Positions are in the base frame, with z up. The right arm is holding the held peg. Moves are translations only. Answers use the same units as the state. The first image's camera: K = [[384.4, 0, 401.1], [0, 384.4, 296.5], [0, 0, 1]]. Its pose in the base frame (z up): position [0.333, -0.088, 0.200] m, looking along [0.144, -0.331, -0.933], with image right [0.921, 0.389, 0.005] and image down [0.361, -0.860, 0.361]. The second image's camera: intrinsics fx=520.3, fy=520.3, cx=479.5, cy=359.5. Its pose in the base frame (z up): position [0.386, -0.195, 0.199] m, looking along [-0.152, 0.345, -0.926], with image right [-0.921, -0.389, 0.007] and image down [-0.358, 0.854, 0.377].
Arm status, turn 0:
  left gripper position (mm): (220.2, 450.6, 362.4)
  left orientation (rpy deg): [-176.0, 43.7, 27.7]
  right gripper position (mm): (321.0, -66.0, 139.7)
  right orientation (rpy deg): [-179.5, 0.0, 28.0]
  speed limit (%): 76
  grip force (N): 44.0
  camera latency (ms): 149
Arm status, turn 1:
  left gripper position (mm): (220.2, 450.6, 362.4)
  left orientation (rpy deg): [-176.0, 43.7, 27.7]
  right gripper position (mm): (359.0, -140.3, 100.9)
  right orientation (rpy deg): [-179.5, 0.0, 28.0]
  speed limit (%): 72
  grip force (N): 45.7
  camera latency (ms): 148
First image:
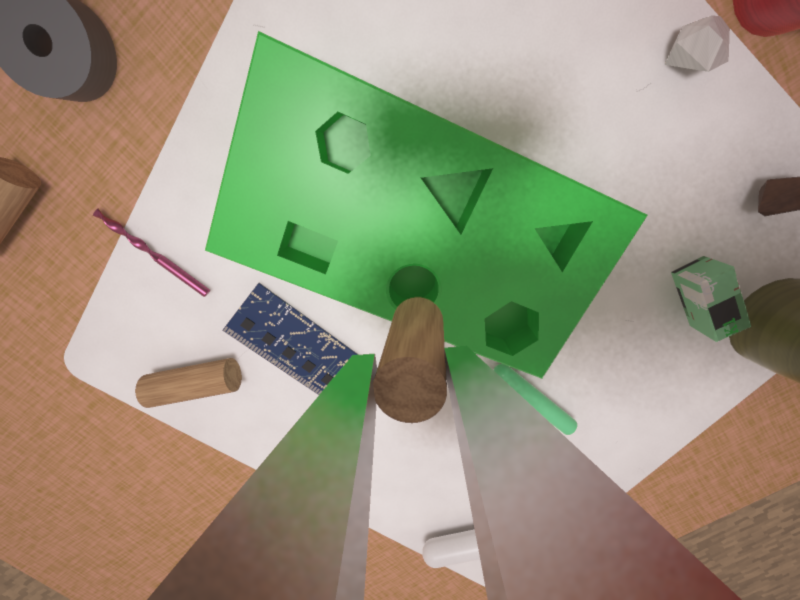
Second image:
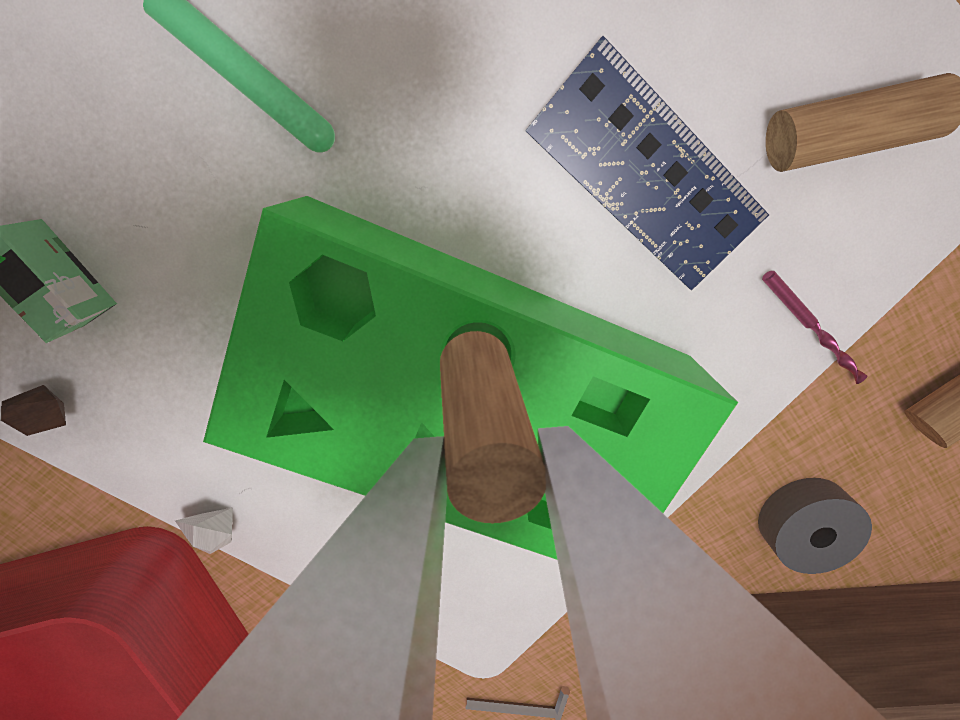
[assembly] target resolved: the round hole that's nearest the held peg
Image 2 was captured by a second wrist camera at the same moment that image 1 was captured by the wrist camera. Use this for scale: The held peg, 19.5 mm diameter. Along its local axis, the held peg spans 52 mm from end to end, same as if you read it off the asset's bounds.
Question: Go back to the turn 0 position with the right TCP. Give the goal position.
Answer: (321.0, -66.0, 139.7)
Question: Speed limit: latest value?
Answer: 72%
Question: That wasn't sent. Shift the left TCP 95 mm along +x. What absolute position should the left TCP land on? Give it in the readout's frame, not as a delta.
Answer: (315.2, 450.6, 362.4)
